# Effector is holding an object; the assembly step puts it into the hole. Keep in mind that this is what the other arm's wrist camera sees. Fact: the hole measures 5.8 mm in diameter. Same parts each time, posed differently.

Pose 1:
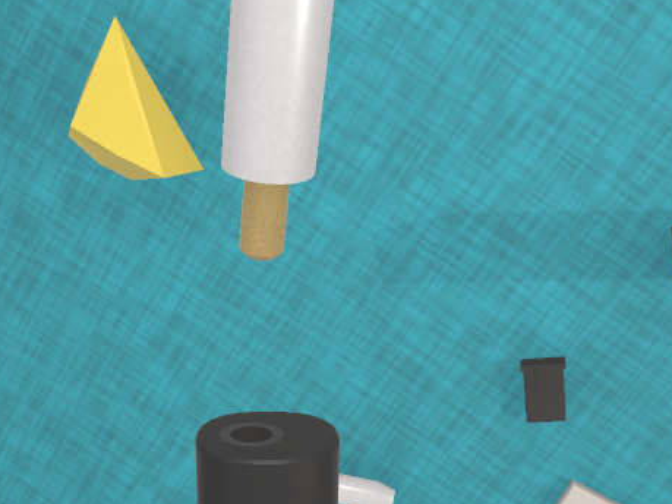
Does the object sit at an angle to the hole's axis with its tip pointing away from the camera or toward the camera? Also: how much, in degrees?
11° away

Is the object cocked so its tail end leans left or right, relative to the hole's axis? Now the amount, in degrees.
5° right
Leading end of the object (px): (260, 254)

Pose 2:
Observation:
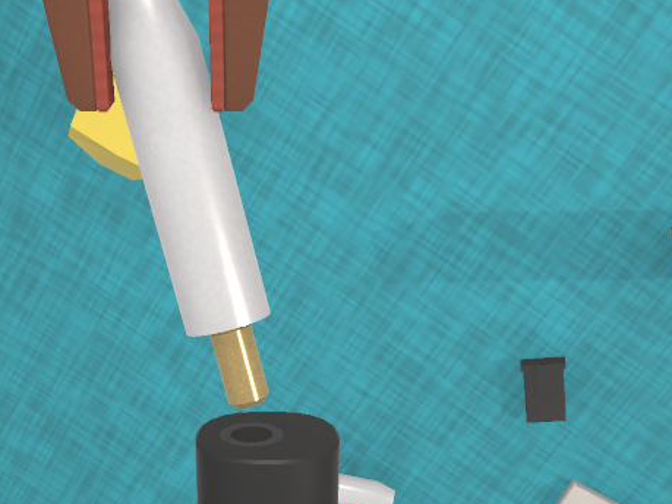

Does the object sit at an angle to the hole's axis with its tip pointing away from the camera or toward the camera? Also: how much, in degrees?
7° toward

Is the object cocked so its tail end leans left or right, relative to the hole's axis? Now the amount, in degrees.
14° left
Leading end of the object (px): (250, 403)

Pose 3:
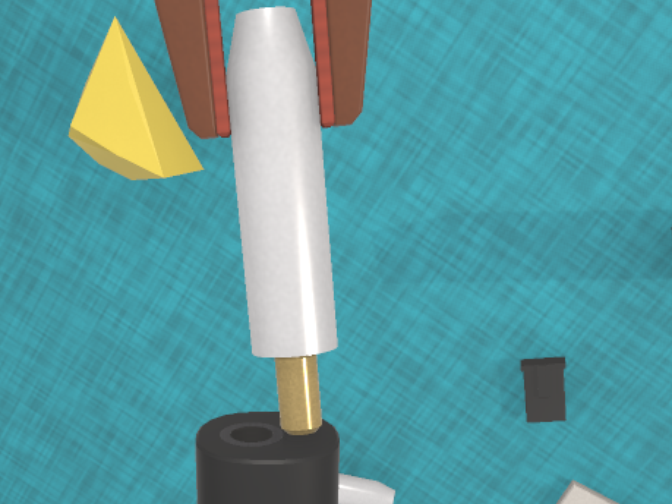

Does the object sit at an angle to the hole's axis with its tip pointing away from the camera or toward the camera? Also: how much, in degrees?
8° toward

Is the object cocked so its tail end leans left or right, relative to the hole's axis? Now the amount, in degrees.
5° left
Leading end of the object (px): (302, 431)

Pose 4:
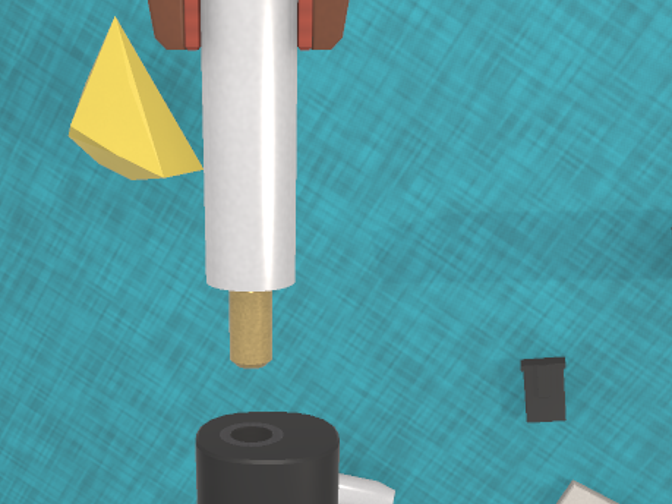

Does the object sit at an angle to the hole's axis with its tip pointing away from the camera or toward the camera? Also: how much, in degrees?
0°

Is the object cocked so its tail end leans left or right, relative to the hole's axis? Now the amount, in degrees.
0°
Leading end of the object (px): (251, 364)

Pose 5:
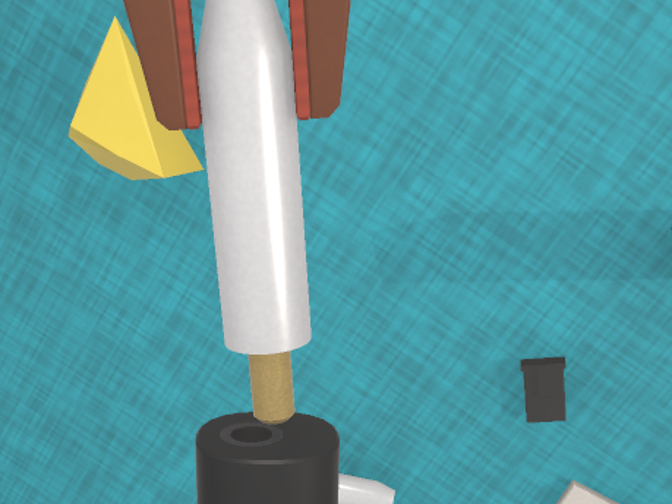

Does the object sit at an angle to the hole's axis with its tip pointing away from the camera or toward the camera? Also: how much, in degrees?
2° away

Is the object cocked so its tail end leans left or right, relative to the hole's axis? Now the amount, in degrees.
5° left
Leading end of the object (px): (274, 418)

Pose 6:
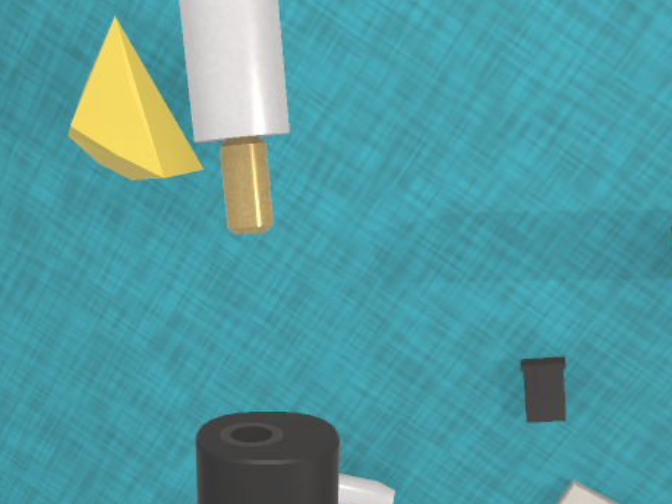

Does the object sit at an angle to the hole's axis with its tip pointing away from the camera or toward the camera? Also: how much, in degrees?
7° toward

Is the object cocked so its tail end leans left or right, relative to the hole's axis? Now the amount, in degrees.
5° left
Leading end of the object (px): (251, 232)

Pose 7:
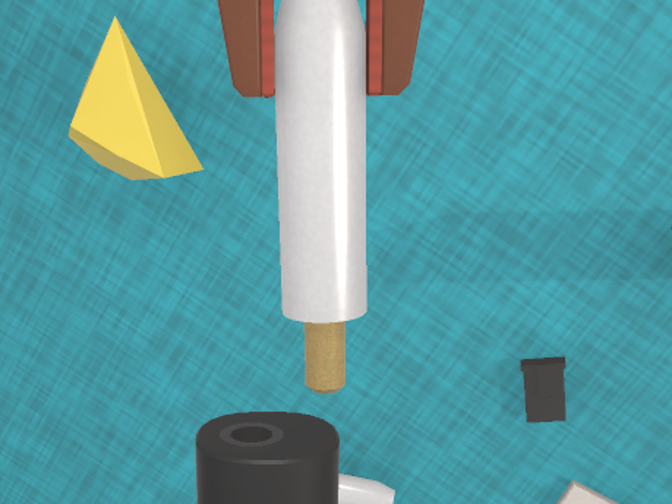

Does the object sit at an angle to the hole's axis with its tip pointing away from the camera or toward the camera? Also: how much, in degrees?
0°

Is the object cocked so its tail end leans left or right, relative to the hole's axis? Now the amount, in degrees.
2° left
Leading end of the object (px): (325, 388)

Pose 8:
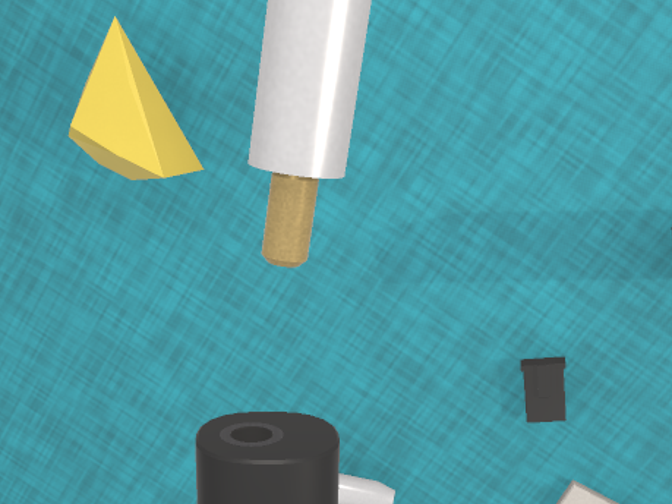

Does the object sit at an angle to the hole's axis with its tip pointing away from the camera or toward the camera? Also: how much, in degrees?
0°

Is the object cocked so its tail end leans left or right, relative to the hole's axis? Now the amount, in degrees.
7° right
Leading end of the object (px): (283, 263)
